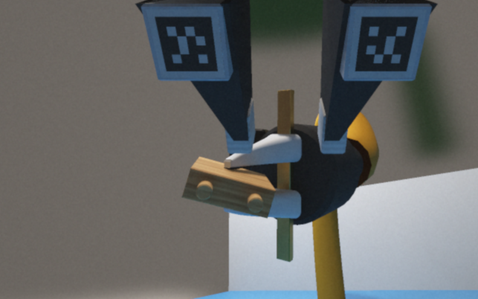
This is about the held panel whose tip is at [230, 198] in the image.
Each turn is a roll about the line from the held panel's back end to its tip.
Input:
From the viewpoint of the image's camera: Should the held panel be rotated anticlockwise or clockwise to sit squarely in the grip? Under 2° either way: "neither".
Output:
Anticlockwise
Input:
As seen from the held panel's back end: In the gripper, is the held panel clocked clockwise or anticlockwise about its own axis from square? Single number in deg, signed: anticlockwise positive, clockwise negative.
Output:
16
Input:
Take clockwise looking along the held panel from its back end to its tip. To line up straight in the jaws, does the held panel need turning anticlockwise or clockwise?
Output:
Clockwise
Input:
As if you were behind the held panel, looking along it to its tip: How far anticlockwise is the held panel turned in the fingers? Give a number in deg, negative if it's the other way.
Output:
16
